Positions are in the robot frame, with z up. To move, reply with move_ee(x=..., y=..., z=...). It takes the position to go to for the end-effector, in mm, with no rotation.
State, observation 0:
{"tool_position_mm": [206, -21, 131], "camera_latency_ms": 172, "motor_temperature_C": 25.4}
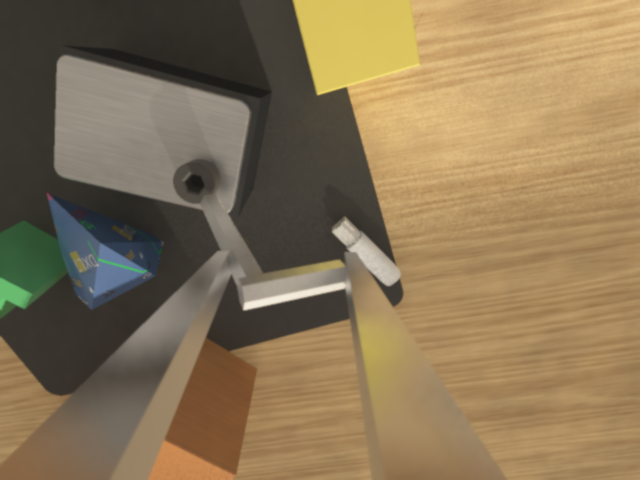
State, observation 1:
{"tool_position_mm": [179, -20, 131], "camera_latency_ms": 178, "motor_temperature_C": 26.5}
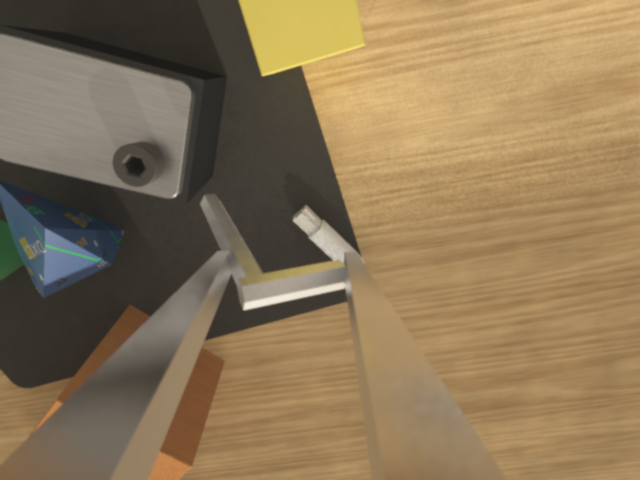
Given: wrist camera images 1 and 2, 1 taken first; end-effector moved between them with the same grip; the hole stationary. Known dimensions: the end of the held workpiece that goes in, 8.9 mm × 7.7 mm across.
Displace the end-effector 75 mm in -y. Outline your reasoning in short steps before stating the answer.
Now at [179, -20, 131]
Move by [0, -75, 0]
x: 179 + 0 = 179
y: -20 - 75 = -95
z: 131 + 0 = 131
Answer: move_ee(x=179, y=-95, z=131)
